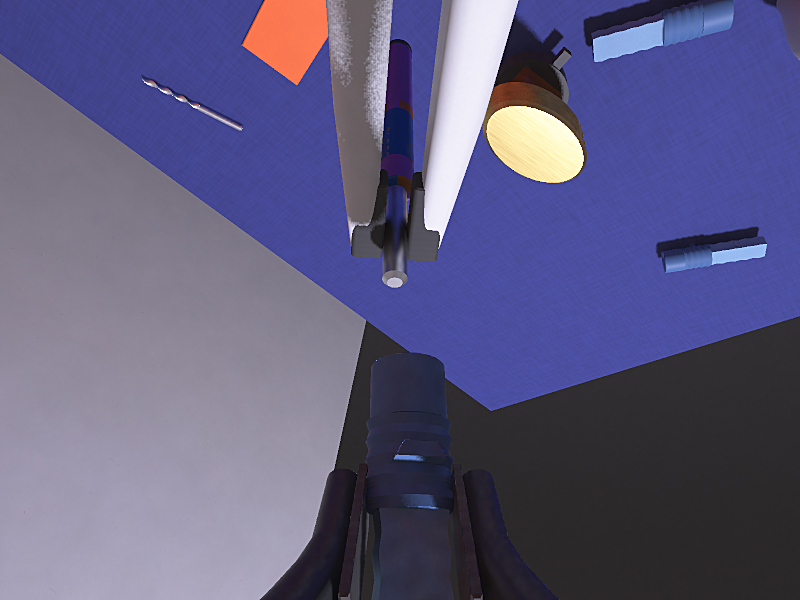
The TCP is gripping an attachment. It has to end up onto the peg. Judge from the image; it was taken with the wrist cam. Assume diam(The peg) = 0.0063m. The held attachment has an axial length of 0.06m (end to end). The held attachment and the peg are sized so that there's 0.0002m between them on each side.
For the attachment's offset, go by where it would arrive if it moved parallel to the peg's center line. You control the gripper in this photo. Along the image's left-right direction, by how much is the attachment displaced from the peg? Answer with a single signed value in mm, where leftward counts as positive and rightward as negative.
-3.0 mm
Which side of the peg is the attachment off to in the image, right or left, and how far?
Right, 3.0 mm
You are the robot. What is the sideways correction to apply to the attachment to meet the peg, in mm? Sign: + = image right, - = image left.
-3.0 mm
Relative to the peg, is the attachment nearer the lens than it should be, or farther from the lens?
Nearer
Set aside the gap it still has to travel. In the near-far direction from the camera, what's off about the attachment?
It's too near the camera.
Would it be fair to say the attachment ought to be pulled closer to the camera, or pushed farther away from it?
pushed
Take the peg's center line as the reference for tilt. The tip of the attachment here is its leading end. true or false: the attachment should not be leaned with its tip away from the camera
false
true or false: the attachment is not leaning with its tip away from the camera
true
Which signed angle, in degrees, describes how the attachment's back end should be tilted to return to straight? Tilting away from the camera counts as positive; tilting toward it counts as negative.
-7°
